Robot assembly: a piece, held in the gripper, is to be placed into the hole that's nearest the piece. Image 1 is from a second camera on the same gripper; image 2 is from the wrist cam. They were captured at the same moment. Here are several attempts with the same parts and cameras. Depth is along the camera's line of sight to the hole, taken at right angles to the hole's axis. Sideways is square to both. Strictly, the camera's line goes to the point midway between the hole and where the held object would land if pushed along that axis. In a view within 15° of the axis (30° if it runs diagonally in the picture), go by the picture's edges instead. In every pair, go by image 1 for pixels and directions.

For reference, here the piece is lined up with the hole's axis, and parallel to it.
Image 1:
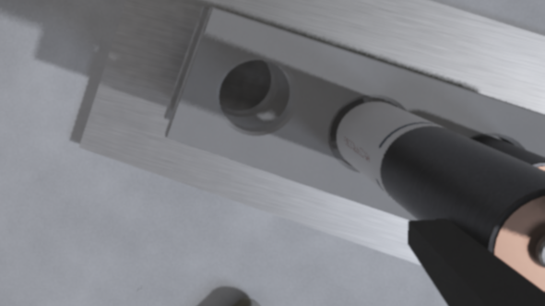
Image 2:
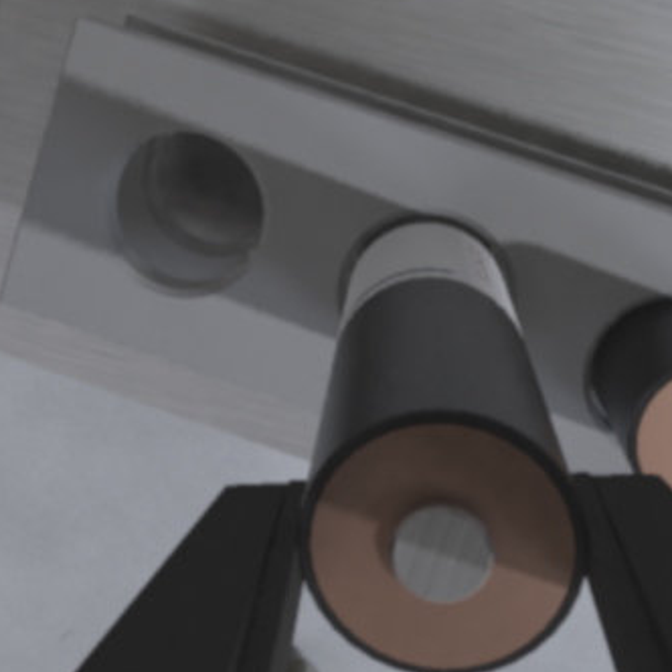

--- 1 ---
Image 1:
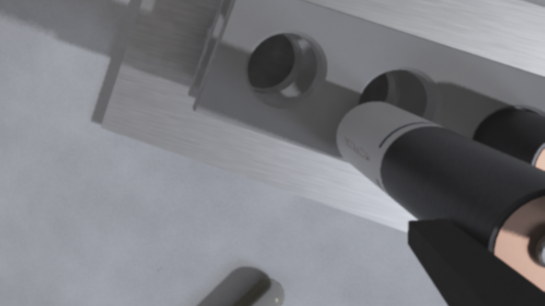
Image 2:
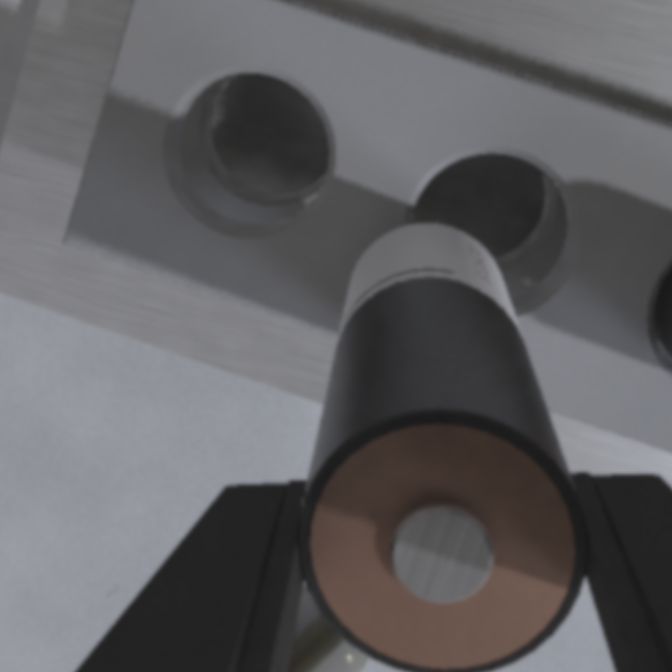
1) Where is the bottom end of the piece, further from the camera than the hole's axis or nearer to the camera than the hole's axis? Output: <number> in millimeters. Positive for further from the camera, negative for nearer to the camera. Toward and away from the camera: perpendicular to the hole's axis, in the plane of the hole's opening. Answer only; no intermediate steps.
-4
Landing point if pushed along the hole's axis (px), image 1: (365, 131)

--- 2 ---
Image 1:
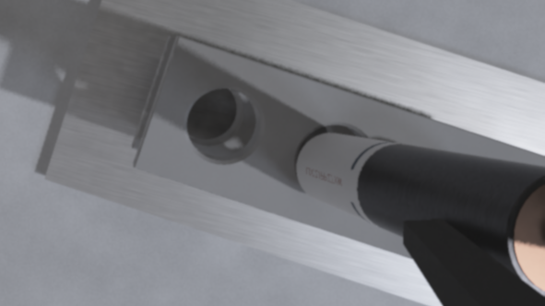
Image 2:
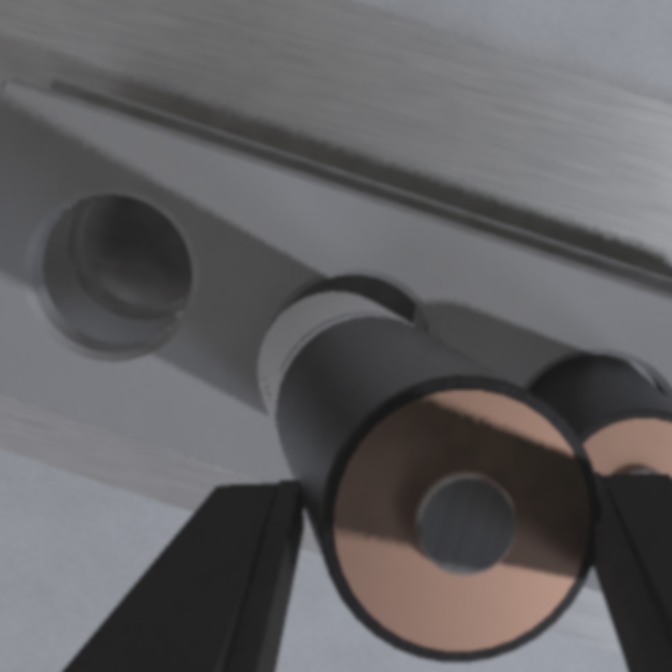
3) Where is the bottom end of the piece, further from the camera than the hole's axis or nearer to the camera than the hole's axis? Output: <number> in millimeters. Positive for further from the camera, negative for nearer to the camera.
-2
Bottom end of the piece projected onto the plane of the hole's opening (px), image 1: (326, 165)

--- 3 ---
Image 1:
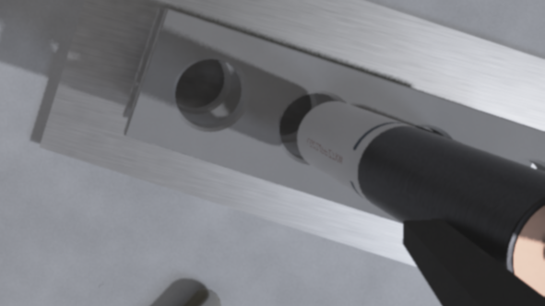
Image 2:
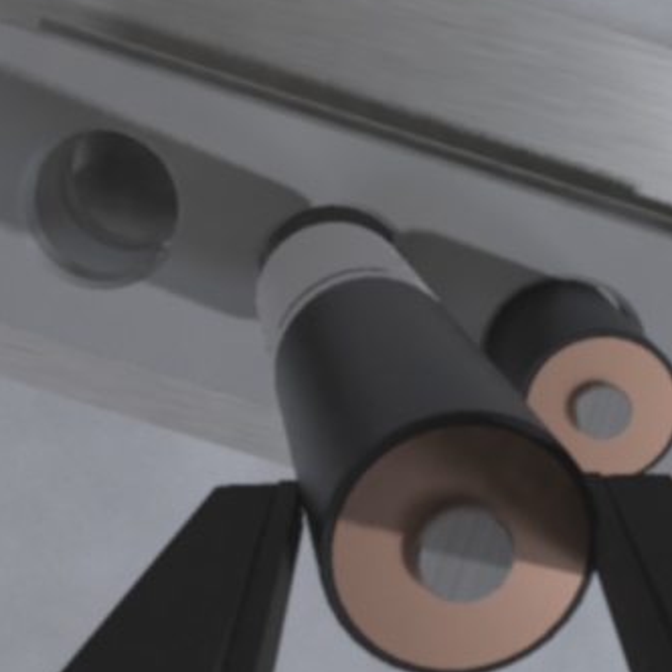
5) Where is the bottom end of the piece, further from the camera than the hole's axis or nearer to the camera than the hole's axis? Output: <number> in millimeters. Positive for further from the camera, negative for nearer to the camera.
0
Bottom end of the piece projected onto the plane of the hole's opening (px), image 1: (315, 126)

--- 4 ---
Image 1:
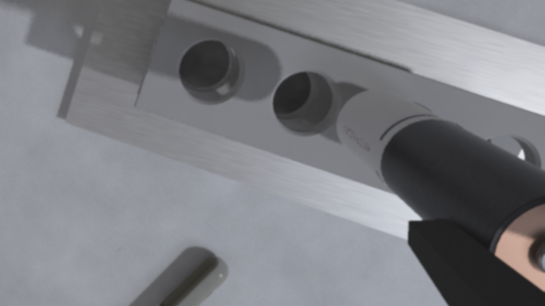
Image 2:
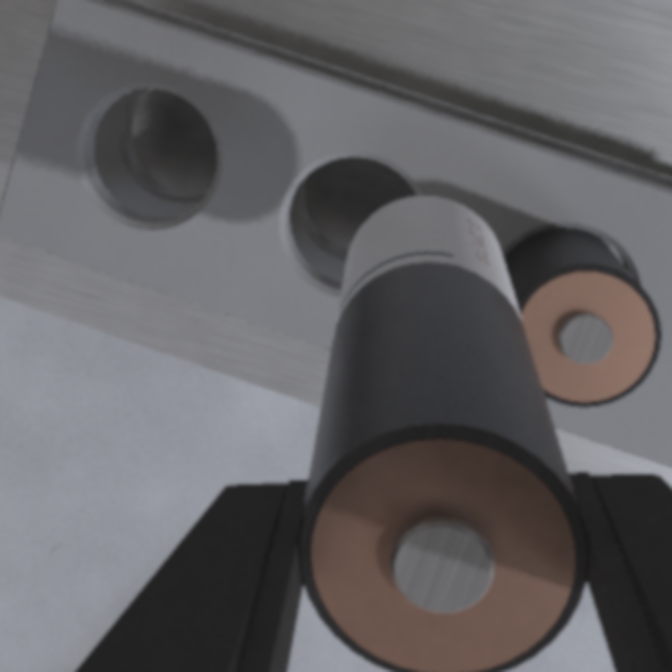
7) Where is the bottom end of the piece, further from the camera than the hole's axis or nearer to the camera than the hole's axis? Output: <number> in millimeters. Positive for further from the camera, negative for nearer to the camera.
9
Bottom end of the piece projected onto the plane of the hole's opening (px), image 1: (337, 103)
